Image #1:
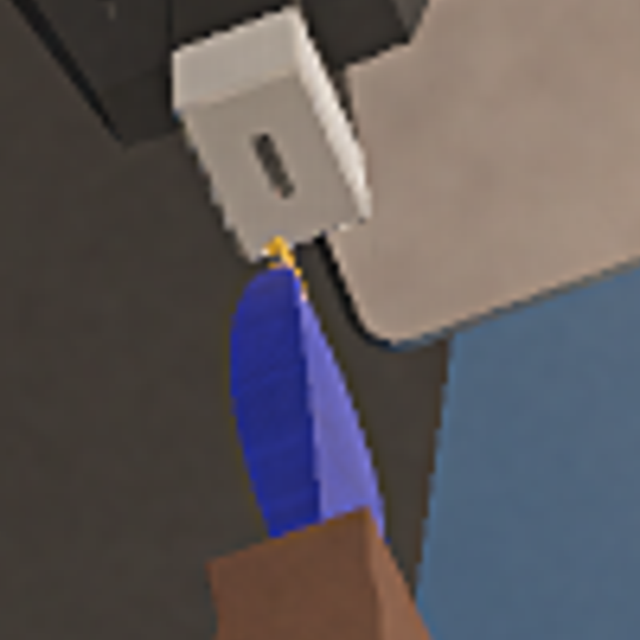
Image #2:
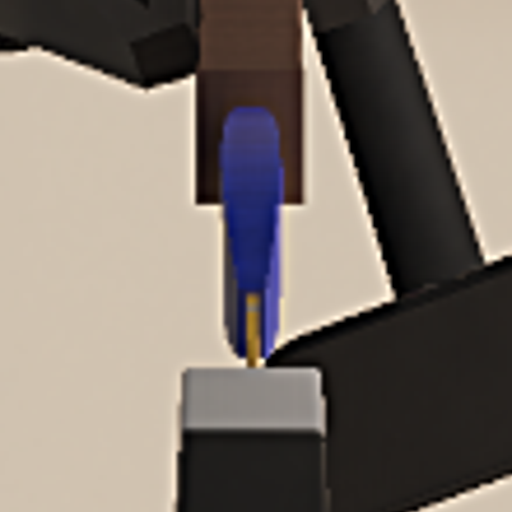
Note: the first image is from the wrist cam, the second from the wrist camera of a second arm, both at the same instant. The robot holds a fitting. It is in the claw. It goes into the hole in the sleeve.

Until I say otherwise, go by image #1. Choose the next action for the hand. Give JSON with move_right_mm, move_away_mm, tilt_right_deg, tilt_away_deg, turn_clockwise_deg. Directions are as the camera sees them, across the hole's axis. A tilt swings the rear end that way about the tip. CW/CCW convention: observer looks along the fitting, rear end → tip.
{"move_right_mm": 0.0, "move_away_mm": 0.1, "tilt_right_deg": 0, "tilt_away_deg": 0, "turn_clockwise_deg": 0}

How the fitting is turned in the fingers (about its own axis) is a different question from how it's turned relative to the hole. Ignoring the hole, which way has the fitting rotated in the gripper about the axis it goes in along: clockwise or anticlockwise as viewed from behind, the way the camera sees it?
anticlockwise

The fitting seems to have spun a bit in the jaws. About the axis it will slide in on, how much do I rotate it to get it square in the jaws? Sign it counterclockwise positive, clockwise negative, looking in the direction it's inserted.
-19°
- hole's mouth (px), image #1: (273, 166)
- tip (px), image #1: (283, 247)
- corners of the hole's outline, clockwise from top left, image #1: (249, 139), (268, 132), (296, 193), (278, 200)
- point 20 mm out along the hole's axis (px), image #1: (298, 375)
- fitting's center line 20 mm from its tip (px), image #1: (310, 475)
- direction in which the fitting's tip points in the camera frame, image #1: [-0.05, -0.45, 0.89]
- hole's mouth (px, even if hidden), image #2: (251, 449)
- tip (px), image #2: (252, 371)
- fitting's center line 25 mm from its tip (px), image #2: (250, 176)
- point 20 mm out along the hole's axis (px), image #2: (251, 272)
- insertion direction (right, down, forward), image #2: [-0.02, 0.28, -0.96]
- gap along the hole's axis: 8.4 mm
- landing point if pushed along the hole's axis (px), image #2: (252, 451)
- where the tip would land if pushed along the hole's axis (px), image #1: (273, 164)
